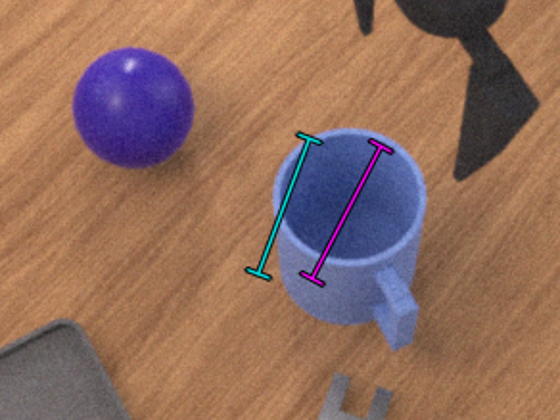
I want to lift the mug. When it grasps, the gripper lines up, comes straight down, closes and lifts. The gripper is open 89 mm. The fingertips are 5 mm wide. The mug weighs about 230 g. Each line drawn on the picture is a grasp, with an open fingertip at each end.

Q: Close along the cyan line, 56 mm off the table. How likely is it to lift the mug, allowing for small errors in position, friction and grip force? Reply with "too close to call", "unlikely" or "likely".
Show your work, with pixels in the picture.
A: Open fingertips: (258, 273) and (309, 138)
Way in: clear.
The fingers overlap it by 36 mm from their tips.
They meet a corner or a slope.
That's too steep for friction to hold.
Answer: unlikely
